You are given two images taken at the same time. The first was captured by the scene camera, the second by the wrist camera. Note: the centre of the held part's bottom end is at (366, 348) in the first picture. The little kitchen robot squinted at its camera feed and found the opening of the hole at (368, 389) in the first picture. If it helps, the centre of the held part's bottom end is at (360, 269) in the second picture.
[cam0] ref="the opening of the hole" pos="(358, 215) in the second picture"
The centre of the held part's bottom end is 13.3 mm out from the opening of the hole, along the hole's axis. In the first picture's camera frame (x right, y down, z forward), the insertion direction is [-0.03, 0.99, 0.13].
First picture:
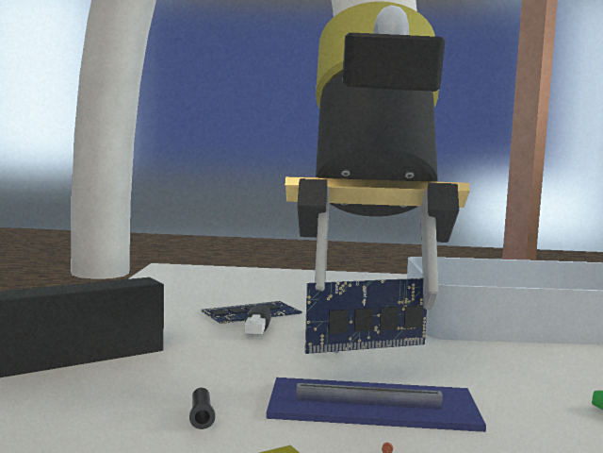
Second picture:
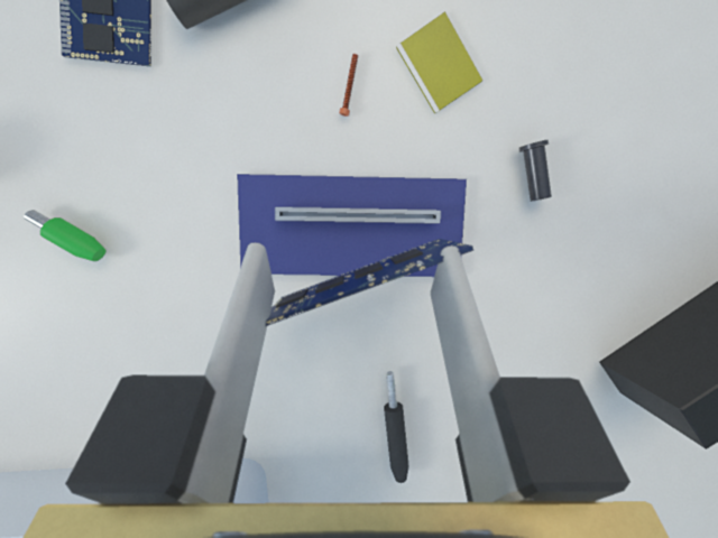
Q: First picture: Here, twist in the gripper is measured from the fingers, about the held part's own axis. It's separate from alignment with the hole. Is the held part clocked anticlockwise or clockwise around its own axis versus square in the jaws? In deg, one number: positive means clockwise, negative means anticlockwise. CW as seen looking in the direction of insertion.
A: -21.3
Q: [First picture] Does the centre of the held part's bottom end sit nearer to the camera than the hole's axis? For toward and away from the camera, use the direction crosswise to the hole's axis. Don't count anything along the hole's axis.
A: No
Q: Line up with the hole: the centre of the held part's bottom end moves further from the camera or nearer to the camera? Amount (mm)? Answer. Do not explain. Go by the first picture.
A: Nearer, 21.3 mm
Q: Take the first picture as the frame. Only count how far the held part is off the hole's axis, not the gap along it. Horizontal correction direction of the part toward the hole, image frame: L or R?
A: R
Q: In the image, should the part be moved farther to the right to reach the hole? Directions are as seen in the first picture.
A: Yes
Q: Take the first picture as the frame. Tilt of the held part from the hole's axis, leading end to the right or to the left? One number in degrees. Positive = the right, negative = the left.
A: +0.3
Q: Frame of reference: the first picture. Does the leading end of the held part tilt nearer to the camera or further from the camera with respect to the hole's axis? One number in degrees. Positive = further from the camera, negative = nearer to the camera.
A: +0.4
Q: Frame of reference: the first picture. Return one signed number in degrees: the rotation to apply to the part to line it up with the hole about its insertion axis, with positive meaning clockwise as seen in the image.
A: 21.3
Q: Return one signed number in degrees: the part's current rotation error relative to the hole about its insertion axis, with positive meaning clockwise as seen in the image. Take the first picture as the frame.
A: -21.3
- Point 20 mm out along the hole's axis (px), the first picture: (370, 349)
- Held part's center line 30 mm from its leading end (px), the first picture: (368, 292)
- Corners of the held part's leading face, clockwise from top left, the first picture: (307, 352), (421, 344), (422, 344), (308, 353)
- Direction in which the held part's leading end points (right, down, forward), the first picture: [-0.03, 0.99, 0.14]
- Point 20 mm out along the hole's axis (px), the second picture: (359, 214)
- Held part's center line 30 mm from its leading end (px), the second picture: (363, 284)
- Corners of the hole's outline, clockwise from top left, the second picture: (281, 211), (434, 214), (434, 219), (281, 216)
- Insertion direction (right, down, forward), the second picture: [-0.02, -0.15, 0.99]
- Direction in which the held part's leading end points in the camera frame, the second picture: [-0.02, -0.15, 0.99]
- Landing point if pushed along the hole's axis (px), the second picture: (359, 264)
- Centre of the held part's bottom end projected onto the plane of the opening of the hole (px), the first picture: (365, 373)
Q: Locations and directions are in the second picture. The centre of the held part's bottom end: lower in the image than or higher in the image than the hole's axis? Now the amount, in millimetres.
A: Lower, 21.4 mm
